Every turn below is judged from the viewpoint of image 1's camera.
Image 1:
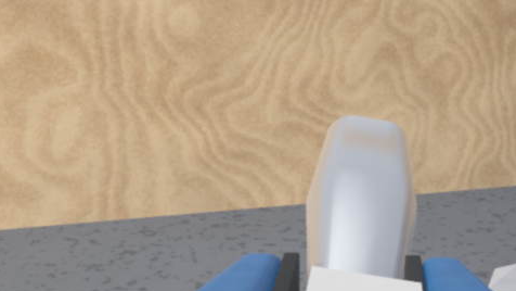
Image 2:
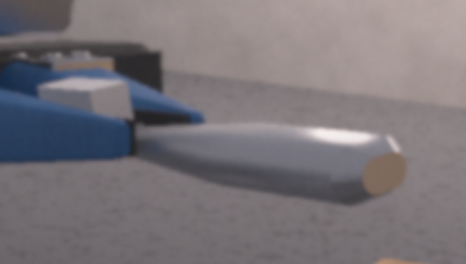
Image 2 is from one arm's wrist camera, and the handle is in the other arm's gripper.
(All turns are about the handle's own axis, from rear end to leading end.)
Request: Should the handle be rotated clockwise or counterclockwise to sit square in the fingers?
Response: Counterclockwise
